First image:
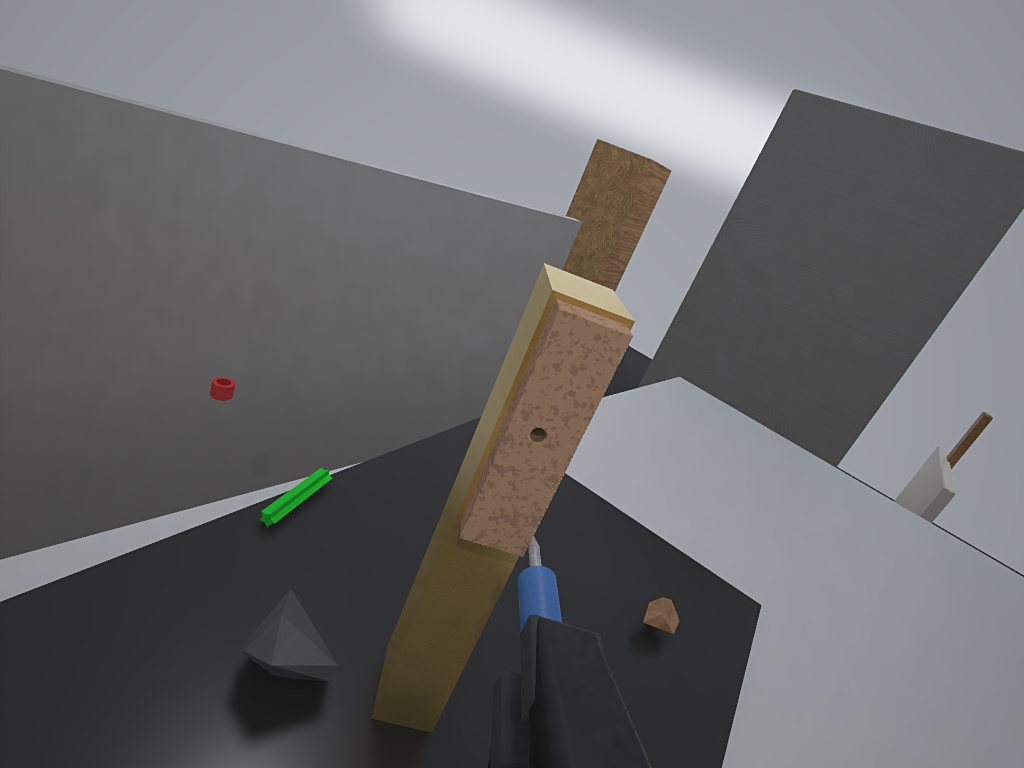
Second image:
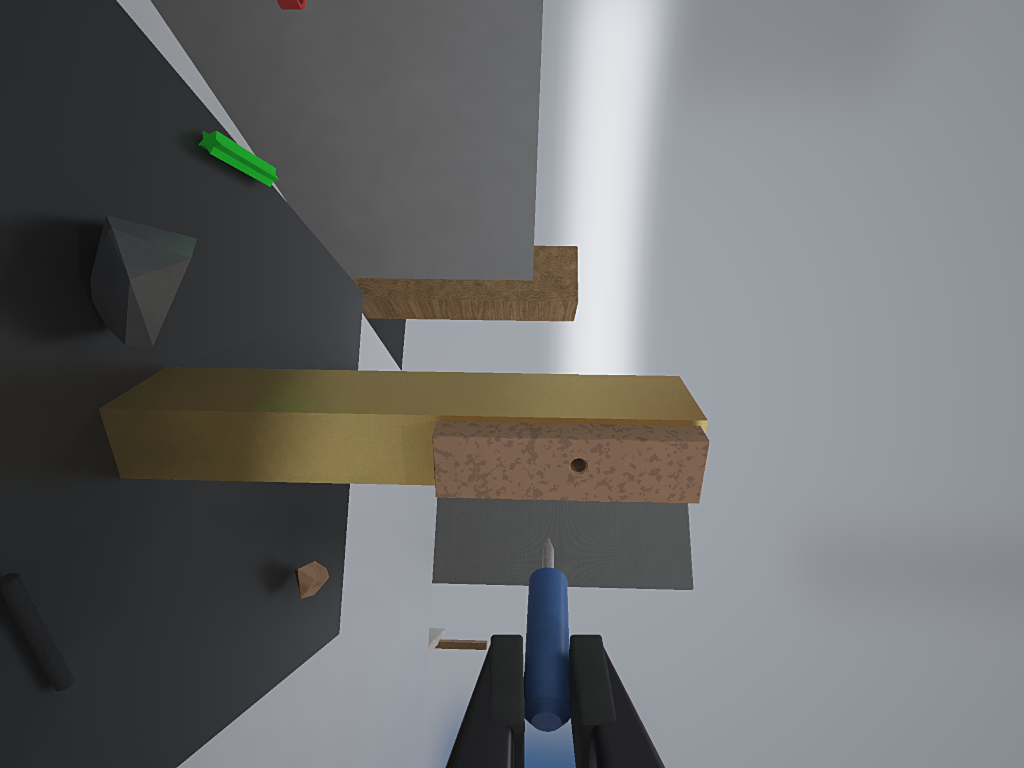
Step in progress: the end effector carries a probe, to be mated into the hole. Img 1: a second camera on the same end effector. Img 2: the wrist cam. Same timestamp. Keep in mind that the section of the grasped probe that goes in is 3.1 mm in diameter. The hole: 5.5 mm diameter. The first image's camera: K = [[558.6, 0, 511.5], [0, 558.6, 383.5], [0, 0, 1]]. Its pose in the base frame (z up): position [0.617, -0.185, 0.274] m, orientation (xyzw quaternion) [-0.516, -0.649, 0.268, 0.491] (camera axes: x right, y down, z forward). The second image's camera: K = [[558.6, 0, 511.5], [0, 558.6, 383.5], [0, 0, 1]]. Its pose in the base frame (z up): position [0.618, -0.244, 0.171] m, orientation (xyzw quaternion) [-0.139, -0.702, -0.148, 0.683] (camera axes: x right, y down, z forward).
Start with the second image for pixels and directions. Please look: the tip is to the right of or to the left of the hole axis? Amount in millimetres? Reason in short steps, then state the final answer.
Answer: Tip at (548, 538), hole at (578, 466)
Gap along the axis ≈ 38.7 mm
Pushed straight in, it lands at (545, 467)
Its miss has a component of 33.2 px to the left
Scale that way ≈ 2.85 px/mm
Offset = 33.2 / 2.85 = 11.6 mm
=> 11.6 mm left

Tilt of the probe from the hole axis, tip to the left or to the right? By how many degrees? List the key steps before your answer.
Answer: Tip at (548, 538)
50 mm back along its center line: (546, 701)
If it were straight, that would be at (556, 696)
The difference has a component of 9.9 px to the left
At about 4.82 px/mm, that's 9.9 / 4.82 = 2.1 mm
Its back end leans asin(2.1 / 50) = 2° that way, so its tip points to the right
=> 2° right

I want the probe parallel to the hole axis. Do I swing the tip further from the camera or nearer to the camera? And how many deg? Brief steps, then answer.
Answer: If it were straight, the probe would be seen about 39° from end-on
It's seen about 41° from end-on
Its back end leans 41 - 39 = 2° further from the camera, so its tip points nearer to the camera
=> 2° further

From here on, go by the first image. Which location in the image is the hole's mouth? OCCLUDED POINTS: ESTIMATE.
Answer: (537, 435)

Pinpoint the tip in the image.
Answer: (532, 535)

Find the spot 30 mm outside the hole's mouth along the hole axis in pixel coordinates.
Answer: (543, 486)

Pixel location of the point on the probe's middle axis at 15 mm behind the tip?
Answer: (536, 575)

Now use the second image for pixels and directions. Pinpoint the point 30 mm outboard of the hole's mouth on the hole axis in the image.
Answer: (586, 519)

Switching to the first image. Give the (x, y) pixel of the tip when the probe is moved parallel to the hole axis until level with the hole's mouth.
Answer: (527, 463)
